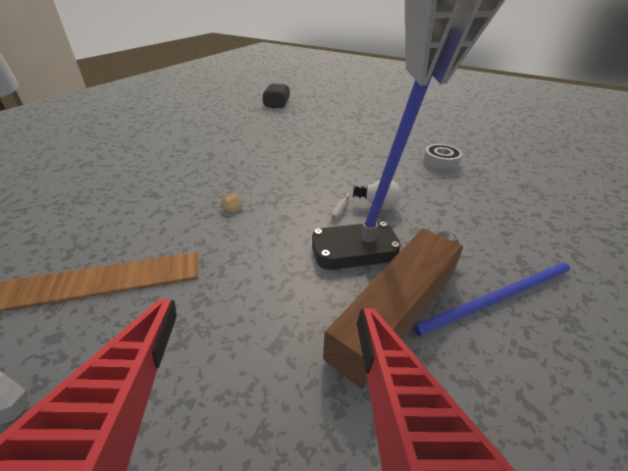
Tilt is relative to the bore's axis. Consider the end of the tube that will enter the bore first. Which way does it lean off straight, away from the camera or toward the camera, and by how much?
Away from the camera, 14°
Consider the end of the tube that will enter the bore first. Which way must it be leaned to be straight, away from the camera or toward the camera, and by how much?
Toward the camera, 14°
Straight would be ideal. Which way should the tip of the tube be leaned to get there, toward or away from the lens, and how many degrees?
Toward the lens, 14°
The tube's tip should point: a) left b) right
b
